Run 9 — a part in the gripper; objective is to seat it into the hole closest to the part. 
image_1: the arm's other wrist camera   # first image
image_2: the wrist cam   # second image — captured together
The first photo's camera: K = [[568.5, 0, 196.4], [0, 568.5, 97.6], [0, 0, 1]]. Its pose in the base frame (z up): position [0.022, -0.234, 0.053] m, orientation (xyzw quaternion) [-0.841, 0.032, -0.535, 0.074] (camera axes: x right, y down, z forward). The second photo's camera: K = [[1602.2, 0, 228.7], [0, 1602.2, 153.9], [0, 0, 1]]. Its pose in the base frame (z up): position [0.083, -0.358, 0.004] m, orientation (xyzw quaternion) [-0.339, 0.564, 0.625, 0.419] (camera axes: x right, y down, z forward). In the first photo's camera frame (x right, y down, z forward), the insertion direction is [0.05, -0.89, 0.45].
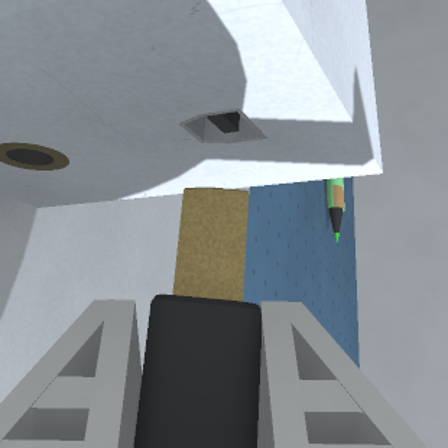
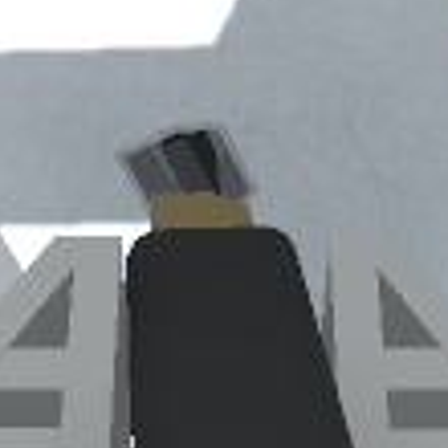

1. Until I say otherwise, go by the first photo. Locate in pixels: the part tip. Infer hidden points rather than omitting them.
(215, 196)
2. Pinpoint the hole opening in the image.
(221, 128)
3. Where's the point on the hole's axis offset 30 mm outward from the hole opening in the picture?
(212, 396)
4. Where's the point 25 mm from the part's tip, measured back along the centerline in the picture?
(195, 443)
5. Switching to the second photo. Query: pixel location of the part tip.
(199, 240)
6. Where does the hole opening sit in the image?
(191, 180)
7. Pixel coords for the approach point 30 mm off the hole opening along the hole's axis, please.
(199, 368)
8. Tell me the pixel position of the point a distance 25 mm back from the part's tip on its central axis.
(226, 410)
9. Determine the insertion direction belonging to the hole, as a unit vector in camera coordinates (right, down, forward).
[-0.04, -0.38, 0.93]
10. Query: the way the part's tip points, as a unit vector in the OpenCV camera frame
[-0.08, -0.36, 0.93]
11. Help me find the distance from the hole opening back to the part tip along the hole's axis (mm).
9.2 mm
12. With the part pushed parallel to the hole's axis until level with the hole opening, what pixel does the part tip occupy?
(197, 191)
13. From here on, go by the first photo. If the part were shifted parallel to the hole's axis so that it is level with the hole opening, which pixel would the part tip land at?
(217, 125)
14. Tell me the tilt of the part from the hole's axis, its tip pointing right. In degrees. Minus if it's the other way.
2.4
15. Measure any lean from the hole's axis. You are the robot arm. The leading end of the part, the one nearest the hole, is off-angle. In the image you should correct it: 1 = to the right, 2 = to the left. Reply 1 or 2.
2
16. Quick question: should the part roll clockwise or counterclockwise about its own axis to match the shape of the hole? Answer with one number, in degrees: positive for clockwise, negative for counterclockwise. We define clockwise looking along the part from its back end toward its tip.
-26.4
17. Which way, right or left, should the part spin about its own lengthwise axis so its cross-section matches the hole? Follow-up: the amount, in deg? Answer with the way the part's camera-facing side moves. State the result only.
left, 26.4 degrees
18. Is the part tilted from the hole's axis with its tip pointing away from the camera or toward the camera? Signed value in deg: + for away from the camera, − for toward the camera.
-1.1
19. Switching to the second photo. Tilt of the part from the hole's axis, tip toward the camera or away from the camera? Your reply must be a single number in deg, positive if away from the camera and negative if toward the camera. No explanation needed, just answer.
1.0
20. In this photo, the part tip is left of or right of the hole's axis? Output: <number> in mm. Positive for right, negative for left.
0.5
